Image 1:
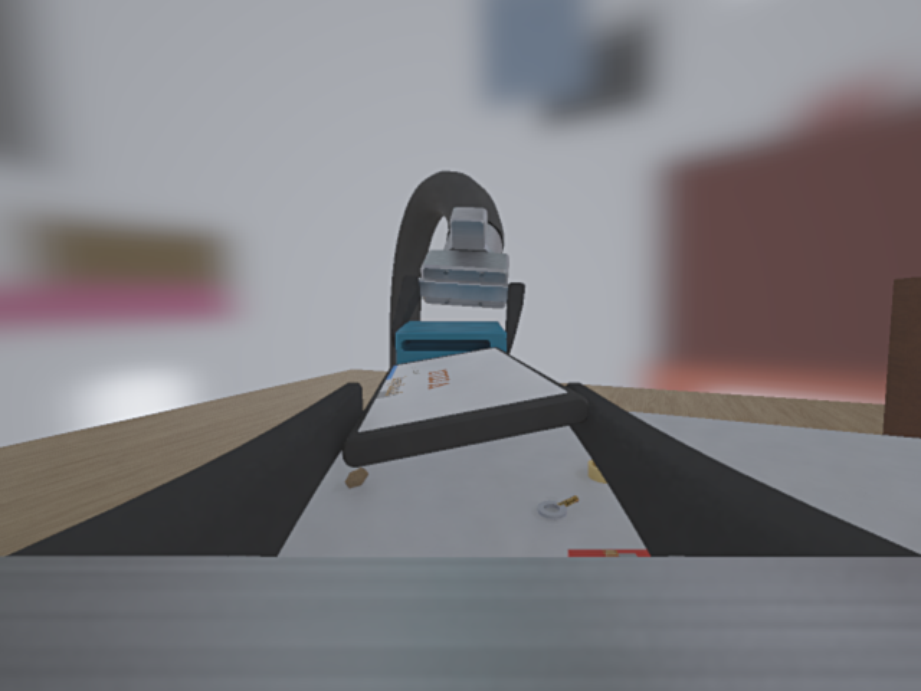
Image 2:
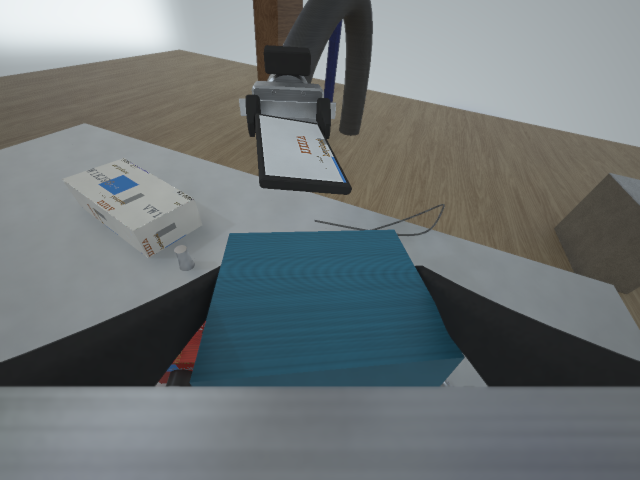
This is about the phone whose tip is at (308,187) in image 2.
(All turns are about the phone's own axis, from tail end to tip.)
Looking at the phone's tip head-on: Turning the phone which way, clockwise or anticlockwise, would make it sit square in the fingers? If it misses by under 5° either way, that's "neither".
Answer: anticlockwise
